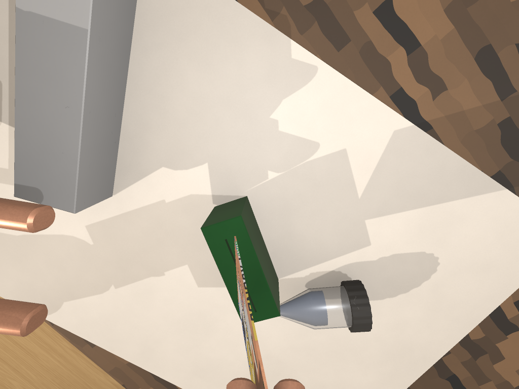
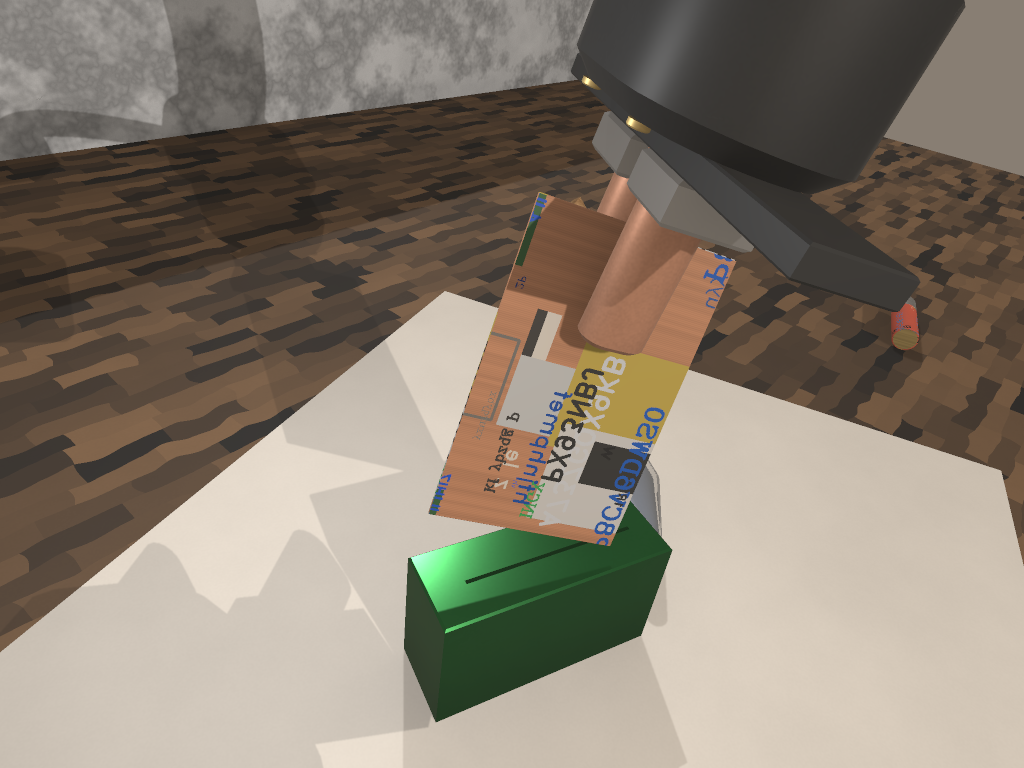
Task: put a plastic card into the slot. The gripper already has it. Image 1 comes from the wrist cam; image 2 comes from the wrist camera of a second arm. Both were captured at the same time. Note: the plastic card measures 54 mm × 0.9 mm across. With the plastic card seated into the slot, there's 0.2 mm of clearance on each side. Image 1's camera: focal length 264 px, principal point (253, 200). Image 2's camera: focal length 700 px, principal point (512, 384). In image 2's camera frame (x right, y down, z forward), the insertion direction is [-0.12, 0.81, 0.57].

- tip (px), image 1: (237, 272)
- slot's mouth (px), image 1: (241, 277)
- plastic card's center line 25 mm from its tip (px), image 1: (244, 310)
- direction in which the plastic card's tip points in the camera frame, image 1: [-0.19, -0.51, 0.84]
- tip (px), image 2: (522, 530)
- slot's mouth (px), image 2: (551, 553)
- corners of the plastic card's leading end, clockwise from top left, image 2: (433, 513), (604, 544), (605, 545), (433, 515)
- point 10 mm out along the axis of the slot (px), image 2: (557, 529)
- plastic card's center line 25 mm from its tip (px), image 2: (554, 451)
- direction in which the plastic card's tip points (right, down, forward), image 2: [-0.33, 0.90, 0.30]
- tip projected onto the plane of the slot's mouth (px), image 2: (517, 557)
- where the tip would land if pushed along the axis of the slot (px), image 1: (239, 262)
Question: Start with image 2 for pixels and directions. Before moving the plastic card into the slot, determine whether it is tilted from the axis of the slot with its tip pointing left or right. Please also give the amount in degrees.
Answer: 10° left
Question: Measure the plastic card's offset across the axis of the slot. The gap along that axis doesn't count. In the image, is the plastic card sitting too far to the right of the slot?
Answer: No
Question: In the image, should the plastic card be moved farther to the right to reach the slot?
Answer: Yes
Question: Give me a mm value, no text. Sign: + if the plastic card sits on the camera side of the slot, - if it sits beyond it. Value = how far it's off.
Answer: 4.3
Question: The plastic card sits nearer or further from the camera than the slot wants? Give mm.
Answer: Nearer, 4.3 mm.
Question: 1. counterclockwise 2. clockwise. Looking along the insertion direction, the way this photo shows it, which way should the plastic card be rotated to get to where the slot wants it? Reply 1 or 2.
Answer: 1
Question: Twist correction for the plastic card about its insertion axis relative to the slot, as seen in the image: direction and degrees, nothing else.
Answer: counterclockwise 18°
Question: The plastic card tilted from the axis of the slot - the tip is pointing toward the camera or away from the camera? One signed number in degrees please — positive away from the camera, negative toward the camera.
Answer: -18
